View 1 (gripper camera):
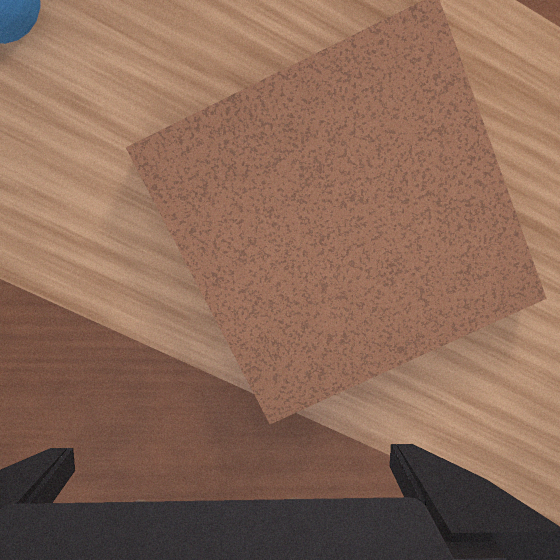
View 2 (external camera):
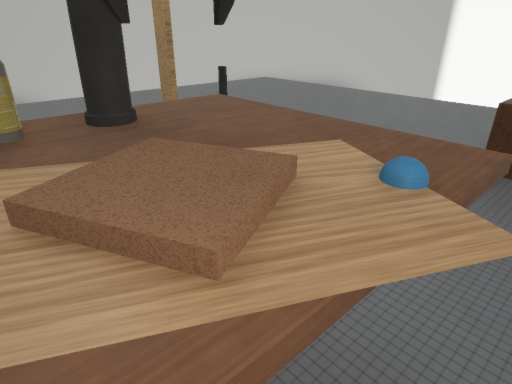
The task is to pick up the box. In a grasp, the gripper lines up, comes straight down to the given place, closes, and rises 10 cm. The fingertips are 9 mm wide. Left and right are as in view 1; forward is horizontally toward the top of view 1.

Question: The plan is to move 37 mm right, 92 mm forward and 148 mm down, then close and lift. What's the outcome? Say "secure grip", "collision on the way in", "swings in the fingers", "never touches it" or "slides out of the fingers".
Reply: collision on the way in

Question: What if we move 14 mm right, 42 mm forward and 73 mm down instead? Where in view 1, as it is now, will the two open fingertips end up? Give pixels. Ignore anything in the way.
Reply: (160, 293) and (378, 293)

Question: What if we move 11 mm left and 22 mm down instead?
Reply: (70, 426) and (346, 423)

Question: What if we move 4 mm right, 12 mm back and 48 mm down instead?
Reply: (131, 420) and (367, 417)

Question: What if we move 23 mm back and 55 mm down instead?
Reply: (129, 434) and (354, 432)

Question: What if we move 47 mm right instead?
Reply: (214, 455) and (521, 451)

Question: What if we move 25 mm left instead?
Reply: (0, 460) and (318, 456)
